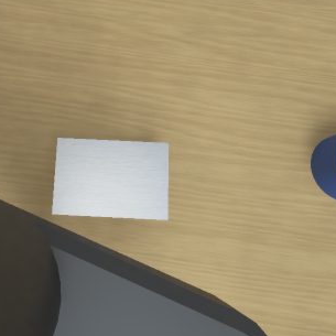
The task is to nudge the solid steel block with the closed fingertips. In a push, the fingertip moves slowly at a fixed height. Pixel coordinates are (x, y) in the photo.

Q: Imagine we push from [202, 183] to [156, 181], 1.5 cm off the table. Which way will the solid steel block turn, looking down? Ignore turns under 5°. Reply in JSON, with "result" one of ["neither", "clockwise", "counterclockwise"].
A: {"result": "neither"}

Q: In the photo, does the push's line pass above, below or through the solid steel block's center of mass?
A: Through it

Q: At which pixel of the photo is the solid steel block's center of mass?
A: [110, 180]

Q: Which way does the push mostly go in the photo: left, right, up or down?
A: left
